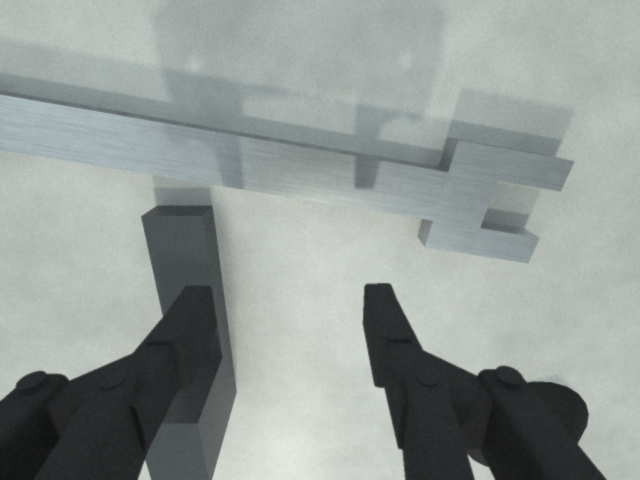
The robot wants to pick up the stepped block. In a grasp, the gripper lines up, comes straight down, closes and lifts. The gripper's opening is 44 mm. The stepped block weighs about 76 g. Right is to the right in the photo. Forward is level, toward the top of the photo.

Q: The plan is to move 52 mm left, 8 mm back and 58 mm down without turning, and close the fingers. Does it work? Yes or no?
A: Yes

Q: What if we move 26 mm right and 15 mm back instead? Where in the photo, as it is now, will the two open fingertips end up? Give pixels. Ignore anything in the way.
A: [303, 347] and [443, 346]

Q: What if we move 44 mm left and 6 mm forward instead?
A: [61, 288] and [212, 287]

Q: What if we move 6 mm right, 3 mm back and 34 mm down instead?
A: [256, 265] and [368, 263]

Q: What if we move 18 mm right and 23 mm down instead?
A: [282, 270] and [404, 268]

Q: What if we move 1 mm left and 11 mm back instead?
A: [217, 337] and [359, 335]

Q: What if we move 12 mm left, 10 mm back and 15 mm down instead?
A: [195, 306] and [321, 305]

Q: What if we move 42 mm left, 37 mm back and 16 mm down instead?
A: [129, 364] and [244, 363]
